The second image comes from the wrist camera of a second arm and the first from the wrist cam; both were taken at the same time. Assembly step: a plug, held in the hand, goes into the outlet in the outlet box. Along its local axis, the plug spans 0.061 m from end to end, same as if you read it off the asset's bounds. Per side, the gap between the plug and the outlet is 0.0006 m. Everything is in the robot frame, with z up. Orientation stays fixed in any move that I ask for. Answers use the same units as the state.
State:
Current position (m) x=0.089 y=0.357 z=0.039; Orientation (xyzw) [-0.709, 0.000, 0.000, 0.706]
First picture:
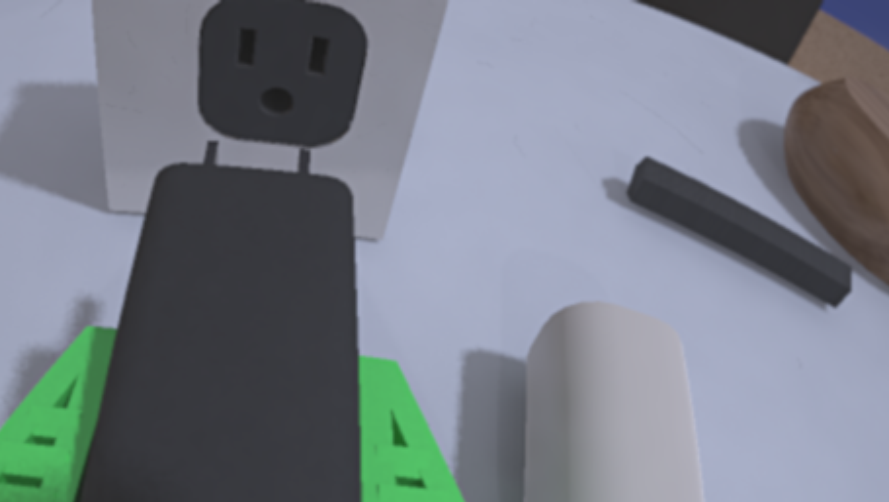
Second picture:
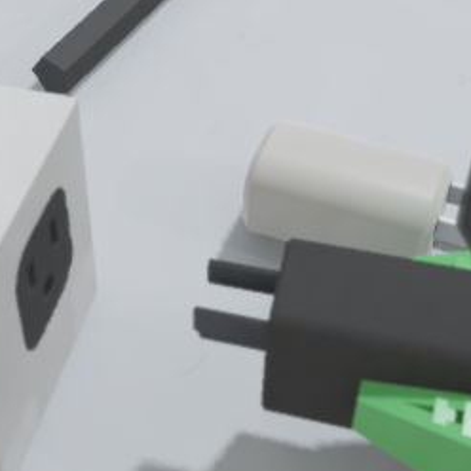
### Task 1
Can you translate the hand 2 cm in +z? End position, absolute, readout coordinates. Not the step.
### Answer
x=0.089 y=0.357 z=0.059
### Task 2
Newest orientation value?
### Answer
[-0.709, 0.000, 0.000, 0.706]
